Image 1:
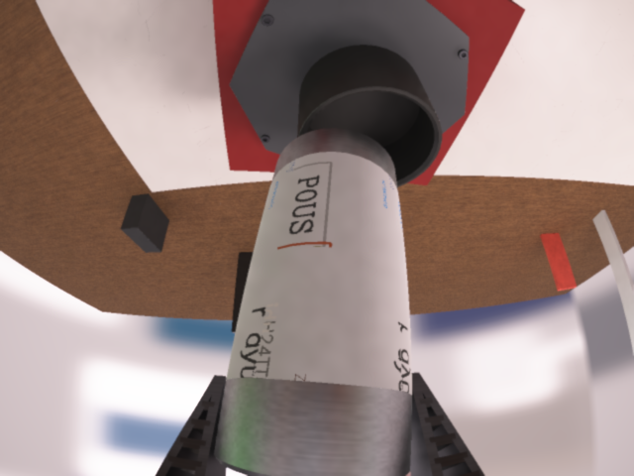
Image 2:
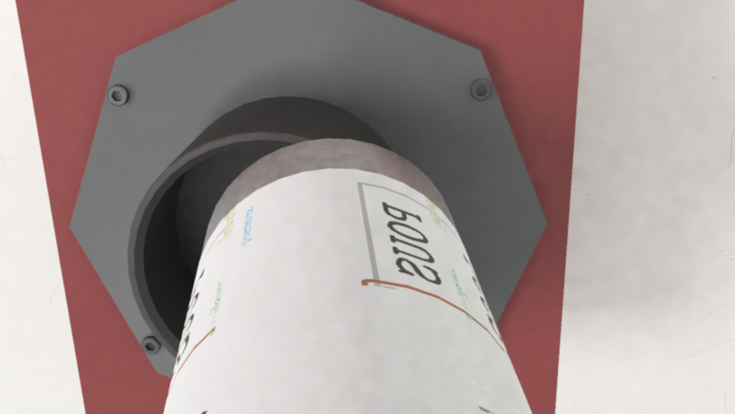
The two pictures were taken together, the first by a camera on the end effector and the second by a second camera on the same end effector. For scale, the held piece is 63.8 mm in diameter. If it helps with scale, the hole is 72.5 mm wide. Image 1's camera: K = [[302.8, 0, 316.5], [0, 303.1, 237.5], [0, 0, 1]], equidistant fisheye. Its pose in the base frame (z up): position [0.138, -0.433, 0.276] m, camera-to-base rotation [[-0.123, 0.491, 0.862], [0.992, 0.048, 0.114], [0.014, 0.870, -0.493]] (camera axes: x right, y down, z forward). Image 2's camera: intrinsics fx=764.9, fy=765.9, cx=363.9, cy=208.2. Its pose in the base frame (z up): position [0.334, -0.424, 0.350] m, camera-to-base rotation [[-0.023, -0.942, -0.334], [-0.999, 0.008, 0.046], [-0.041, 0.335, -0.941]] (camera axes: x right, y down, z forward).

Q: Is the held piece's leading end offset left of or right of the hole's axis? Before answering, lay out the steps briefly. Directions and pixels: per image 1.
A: Leading end at (335, 176), hole at (371, 148)
Gap along the axis ≈ 12.2 mm
Pushed straight in, it lands at (334, 159)
Its miss has a component of 38.0 px left
Scale that way ≈ 1.81 px/mm
Offset = 38.0 / 1.81 = 21.0 mm
=> Left

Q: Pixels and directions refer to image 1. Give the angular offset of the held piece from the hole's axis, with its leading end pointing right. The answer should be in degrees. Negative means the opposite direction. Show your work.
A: Leading end at (335, 176)
50 mm back along its center line: (330, 254)
If it were straight, that would be at (340, 261)
The difference has a component of 8.7 px left
At about 2.27 px/mm, that's 8.7 / 2.27 = 3.8 mm
Its back end leans asin(3.8 / 50) = 4° that way, so its leading end points right
=> +4

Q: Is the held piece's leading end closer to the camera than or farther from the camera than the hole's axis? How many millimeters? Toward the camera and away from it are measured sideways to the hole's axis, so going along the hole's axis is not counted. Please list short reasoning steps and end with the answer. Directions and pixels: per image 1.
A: Image 1: leading end at (335, 176), hole at (371, 148)
Image 2: leading end at (331, 252), hole at (270, 273)
Let g be the gap along the axis, d the offset away from image 1's camera, and s the offset to the right in image 1
s ≈ -21.1 mm
In image 1 it looks 11.0 mm out along the axis: 0.7 g + 0.71 d + 0.06 s = 11.0
In image 2 it looks -10.4 mm out along the axis: 0.44 g - 0.69 d + 0.57 s = -10.4
Solving: g = 12.1 mm, d = 5.4 mm
=> Farther, 5.4 mm

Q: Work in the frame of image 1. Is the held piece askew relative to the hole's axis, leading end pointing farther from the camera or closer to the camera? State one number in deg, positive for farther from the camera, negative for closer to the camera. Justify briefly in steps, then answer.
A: Leading end at (335, 176)
50 mm back along its center line: (330, 254)
If it were straight, that would be at (340, 261)
The difference has a component of 6.9 px closer to the camera
At about 1.01 px/mm, that's 6.9 / 1.01 = 6.8 mm
Its back end leans asin(6.8 / 50) = 8° that way, so its leading end points farther from the camera
=> +8

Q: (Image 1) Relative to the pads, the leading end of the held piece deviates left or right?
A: Right
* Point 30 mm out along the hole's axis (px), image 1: (378, 191)
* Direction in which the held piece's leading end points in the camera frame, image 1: [0.09, -0.80, 0.59]
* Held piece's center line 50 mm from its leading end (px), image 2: (341, 374)
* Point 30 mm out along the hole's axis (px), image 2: (250, 325)
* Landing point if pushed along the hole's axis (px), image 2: (335, 235)
